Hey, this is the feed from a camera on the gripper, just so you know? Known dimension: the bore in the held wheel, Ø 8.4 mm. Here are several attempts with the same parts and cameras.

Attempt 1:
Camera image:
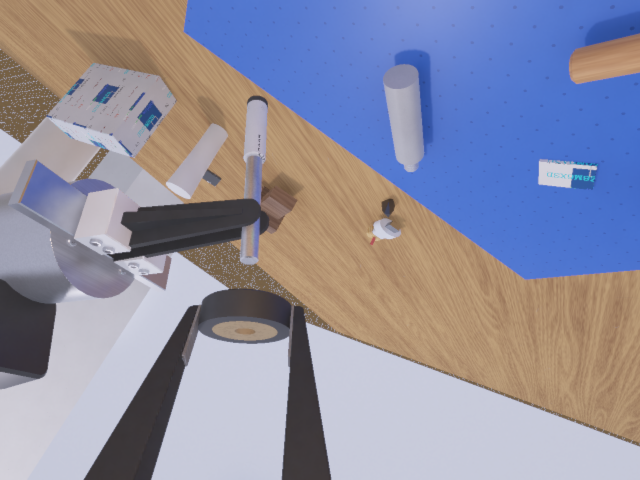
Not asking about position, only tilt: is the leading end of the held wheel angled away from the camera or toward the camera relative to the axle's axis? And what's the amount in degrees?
0°
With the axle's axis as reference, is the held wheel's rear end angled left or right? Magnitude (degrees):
Left, 2°
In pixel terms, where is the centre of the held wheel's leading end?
(247, 305)
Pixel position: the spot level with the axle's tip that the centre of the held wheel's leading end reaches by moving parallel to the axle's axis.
(249, 262)

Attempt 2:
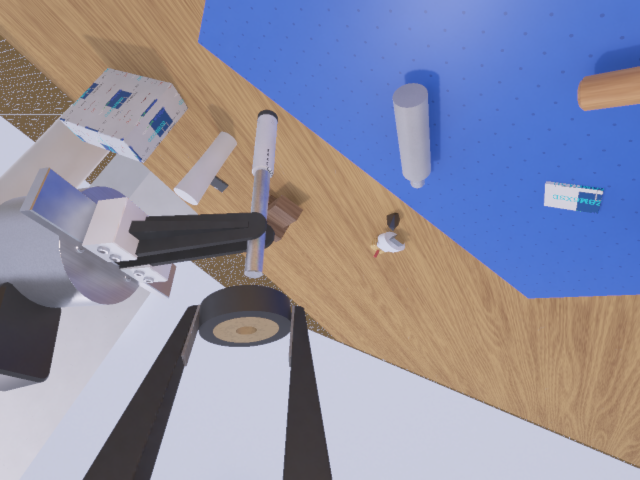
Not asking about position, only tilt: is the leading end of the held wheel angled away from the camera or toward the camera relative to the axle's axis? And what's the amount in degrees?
Away, 6°
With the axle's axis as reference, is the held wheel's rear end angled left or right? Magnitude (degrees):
Right, 6°
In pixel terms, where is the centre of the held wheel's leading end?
(246, 305)
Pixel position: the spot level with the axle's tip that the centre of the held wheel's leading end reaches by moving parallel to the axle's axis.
(249, 272)

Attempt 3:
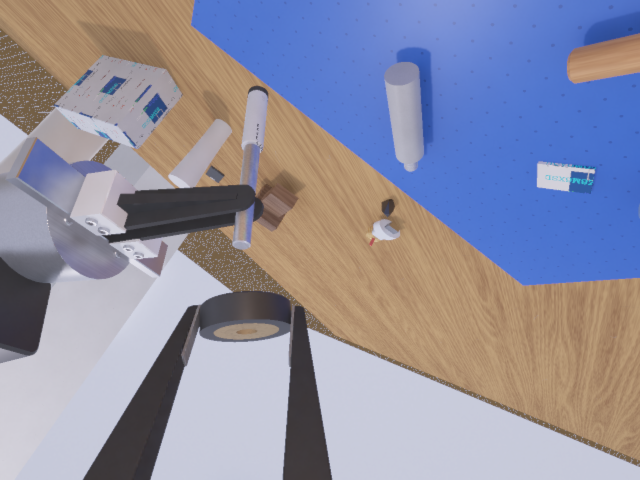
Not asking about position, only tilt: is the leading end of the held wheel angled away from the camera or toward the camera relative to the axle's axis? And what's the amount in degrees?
Toward, 3°
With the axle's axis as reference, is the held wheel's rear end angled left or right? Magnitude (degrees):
Right, 7°
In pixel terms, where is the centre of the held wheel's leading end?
(246, 304)
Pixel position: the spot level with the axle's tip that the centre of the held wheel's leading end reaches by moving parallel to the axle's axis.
(251, 249)

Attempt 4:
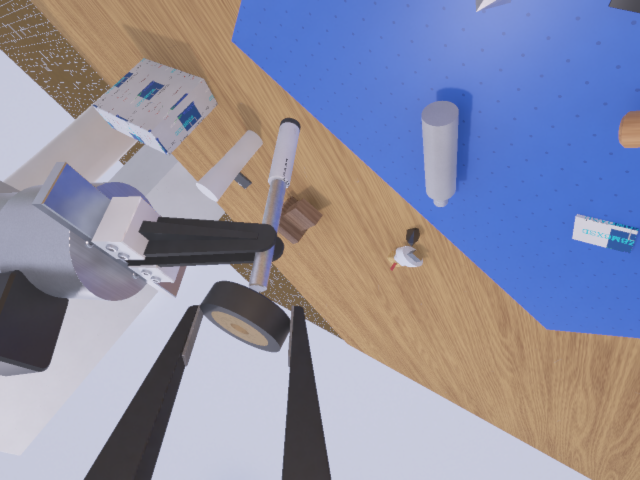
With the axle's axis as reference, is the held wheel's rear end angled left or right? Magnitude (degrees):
Left, 18°
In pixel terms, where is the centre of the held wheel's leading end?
(253, 305)
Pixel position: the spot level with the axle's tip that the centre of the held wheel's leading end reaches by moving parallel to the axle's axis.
(257, 287)
